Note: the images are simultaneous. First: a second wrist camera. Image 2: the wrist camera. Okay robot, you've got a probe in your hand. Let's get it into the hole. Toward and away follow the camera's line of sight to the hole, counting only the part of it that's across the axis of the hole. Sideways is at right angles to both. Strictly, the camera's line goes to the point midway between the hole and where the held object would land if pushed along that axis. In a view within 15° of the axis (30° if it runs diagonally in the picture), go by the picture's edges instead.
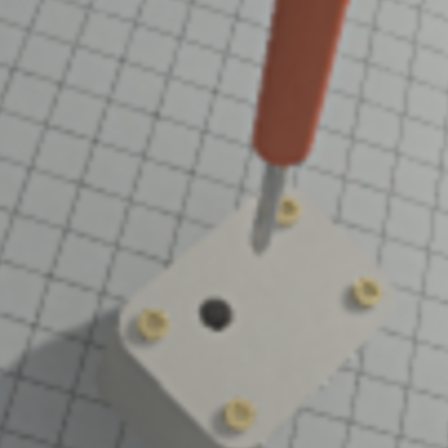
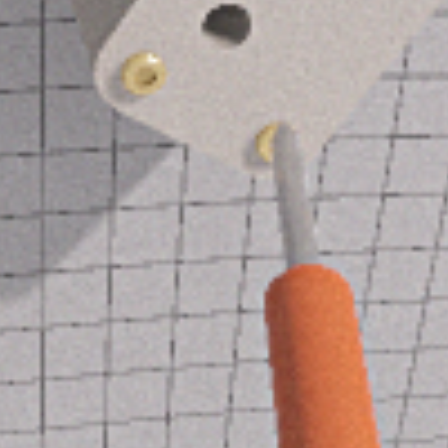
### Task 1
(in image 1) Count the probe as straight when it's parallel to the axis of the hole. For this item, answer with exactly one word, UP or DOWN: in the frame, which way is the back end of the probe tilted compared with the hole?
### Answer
UP

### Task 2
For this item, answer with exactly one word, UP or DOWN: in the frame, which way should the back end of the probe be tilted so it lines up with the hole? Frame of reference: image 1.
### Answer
DOWN

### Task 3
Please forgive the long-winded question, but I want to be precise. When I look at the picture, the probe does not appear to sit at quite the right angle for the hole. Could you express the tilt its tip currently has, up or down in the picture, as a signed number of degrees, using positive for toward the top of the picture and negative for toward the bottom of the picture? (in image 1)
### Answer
-2°

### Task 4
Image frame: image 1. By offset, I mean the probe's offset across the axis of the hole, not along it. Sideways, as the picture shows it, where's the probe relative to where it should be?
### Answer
Too far right

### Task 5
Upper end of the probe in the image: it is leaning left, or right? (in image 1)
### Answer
left

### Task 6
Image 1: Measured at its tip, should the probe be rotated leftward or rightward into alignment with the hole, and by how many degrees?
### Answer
Leftward, 10°

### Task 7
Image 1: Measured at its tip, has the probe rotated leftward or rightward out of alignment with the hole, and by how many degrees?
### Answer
Rightward, 10°
